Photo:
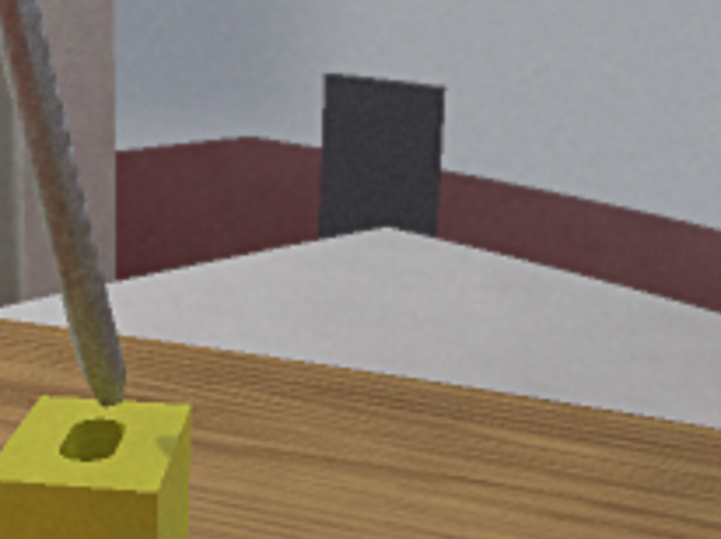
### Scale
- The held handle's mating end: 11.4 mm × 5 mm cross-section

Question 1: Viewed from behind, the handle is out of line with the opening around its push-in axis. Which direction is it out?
Counterclockwise
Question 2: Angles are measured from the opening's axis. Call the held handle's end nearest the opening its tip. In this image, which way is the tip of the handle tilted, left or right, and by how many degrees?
Right, 12 degrees
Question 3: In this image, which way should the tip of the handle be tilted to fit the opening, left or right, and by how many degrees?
Left, 12 degrees
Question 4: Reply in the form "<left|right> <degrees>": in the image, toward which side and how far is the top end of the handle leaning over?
left 12
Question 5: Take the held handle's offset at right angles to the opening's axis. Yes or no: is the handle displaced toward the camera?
No
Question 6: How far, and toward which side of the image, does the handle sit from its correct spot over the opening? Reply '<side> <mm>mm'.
right 2.1mm
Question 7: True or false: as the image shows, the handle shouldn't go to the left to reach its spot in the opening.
False
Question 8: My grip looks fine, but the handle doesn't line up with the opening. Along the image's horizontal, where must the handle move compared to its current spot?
To the left of it.
